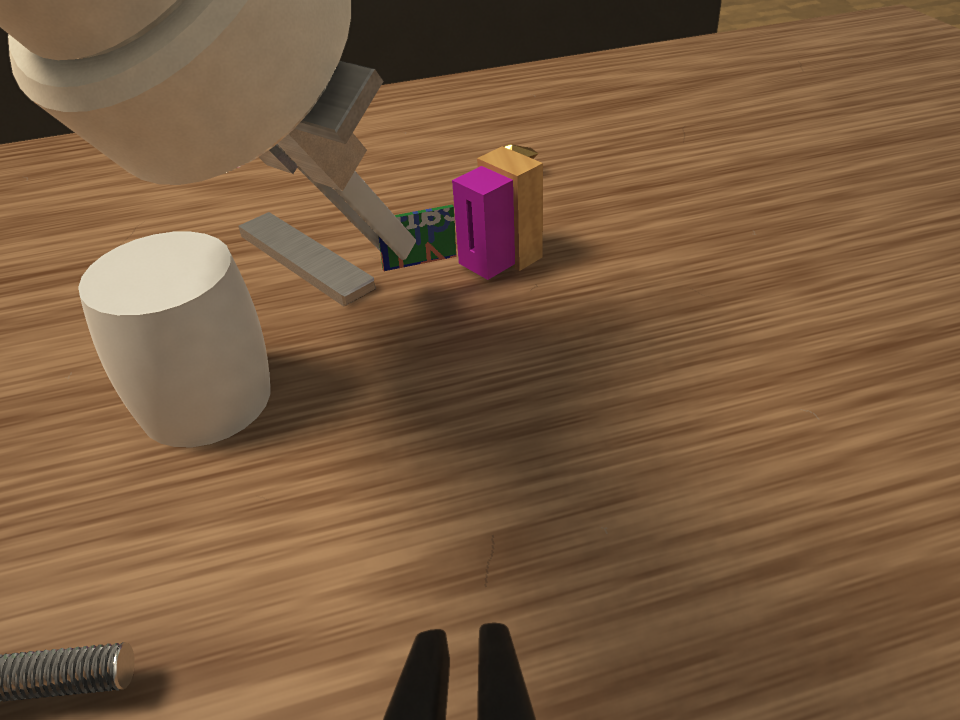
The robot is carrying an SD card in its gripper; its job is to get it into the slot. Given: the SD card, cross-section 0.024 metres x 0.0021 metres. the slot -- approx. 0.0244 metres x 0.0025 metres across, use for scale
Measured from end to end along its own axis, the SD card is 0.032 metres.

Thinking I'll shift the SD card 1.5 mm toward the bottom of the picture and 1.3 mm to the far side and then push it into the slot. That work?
Not yet. Swing the SD card's rear end 16.5° toward the bottom of the picture and 19.0° to the near side, pivoting on its leading end. Then make that move, and slide it straight in.
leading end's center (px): (454, 231)
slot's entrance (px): (470, 226)
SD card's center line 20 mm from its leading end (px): (408, 240)
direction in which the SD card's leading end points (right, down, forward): [0.95, -0.22, 0.23]
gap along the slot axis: 8.9 mm
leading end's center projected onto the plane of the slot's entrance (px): (470, 222)
